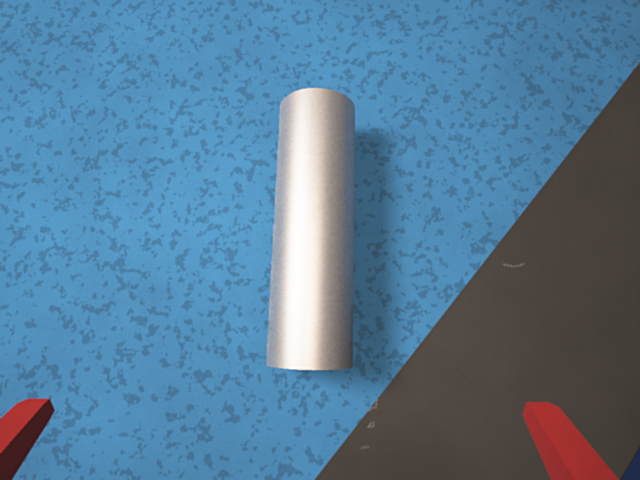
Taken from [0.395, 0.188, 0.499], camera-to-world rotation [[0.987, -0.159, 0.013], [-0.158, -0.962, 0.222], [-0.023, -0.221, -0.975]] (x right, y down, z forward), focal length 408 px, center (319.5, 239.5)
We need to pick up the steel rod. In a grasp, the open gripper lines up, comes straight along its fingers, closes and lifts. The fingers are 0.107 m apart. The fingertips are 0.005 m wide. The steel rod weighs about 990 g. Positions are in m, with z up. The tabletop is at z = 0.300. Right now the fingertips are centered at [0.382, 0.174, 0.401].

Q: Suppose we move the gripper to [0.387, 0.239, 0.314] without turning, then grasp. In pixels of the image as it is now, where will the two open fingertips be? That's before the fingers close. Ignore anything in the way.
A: [182, 225] and [409, 224]

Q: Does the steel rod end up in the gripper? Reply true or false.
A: true

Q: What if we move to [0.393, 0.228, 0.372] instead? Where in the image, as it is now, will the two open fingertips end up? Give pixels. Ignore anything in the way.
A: [143, 208] and [469, 207]

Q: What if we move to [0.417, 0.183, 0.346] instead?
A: [245, 336] and [539, 337]

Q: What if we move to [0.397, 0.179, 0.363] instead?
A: [176, 359] and [510, 361]

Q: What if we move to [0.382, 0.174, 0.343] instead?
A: [157, 377] and [449, 378]

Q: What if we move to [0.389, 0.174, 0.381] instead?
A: [124, 387] and [511, 390]
